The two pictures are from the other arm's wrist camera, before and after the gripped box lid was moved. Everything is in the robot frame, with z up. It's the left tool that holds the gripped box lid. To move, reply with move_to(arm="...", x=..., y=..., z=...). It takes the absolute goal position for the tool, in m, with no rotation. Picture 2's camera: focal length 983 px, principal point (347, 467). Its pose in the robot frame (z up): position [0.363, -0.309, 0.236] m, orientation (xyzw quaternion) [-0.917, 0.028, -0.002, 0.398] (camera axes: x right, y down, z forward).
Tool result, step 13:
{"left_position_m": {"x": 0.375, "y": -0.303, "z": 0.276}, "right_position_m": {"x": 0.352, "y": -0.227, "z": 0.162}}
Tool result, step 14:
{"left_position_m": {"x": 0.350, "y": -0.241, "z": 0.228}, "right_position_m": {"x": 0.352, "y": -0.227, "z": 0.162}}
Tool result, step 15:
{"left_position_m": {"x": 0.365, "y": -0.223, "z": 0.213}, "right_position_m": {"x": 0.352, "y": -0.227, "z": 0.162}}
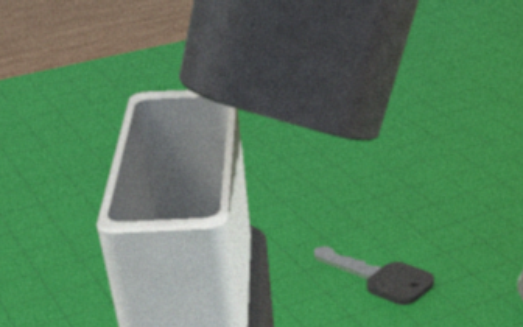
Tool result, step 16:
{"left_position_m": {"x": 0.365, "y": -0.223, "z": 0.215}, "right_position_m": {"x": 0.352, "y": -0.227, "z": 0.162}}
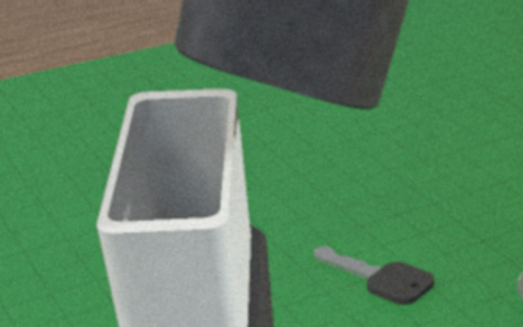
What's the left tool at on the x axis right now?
0.365 m
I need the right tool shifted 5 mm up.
move_to(arm="right", x=0.352, y=-0.227, z=0.167)
